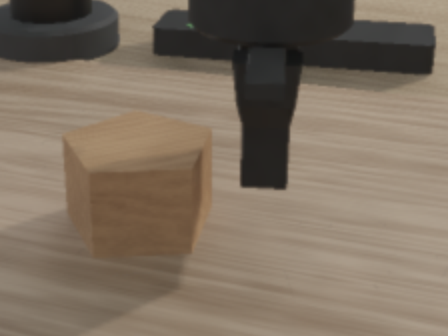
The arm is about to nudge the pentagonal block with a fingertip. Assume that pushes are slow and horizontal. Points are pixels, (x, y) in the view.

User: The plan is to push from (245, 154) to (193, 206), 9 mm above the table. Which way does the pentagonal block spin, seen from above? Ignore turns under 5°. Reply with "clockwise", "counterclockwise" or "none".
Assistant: clockwise
